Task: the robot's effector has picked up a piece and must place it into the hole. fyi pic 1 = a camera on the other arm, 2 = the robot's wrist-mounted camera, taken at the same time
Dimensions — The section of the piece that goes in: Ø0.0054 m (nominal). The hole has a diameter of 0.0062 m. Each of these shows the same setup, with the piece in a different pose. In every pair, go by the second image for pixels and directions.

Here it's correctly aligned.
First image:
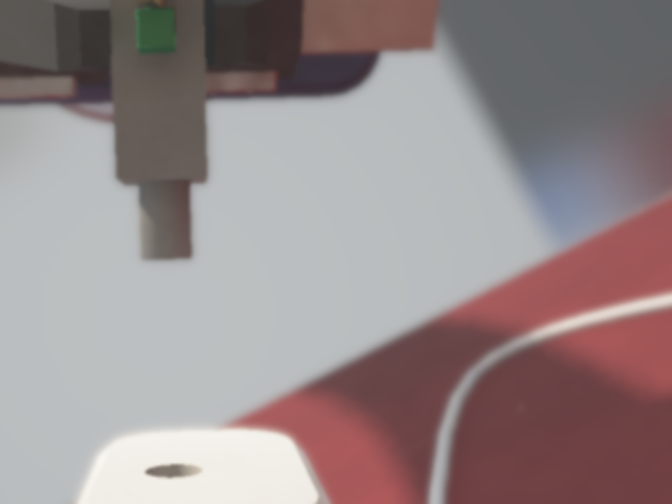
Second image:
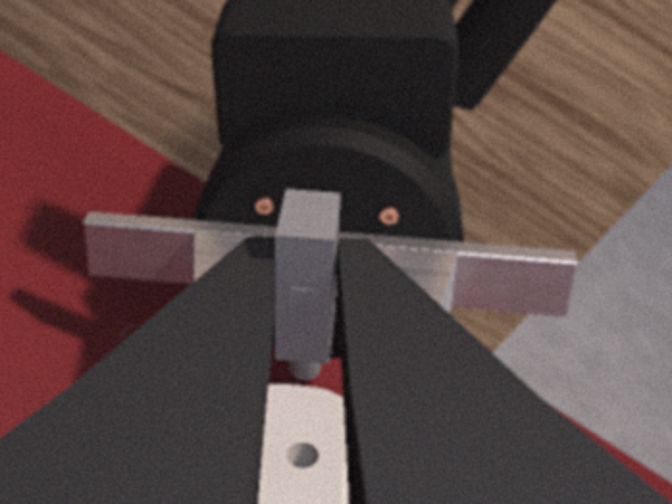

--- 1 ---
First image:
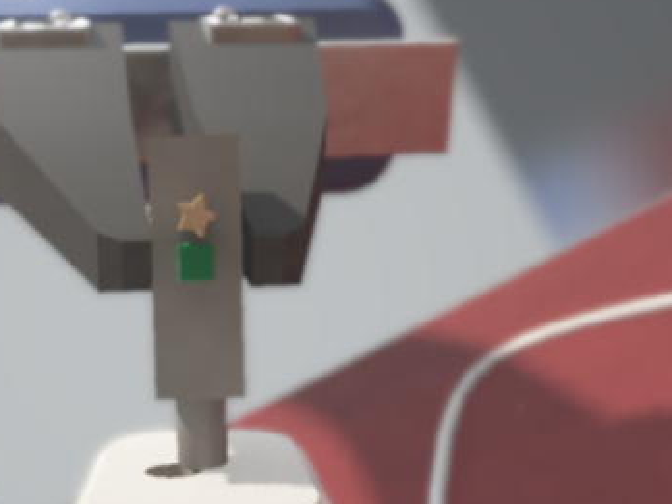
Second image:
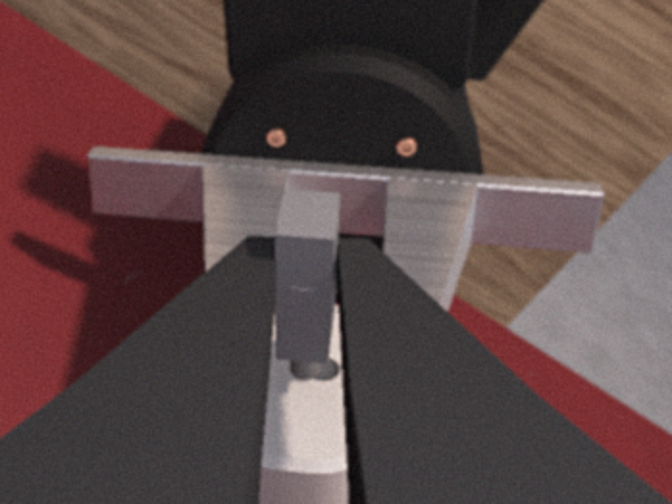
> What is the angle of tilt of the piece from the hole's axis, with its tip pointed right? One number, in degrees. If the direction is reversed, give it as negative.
0
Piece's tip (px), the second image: (305, 369)
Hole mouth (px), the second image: (322, 368)

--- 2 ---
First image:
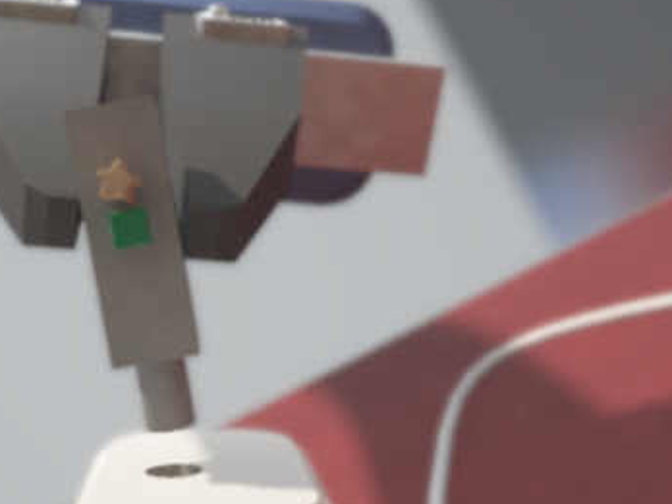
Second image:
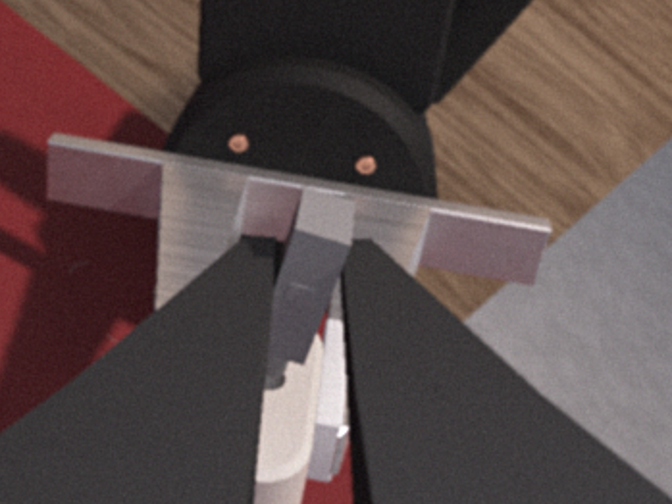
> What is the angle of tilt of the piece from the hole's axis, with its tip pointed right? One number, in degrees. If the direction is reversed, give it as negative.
-8
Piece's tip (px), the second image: (270, 366)
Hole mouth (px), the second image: (268, 377)
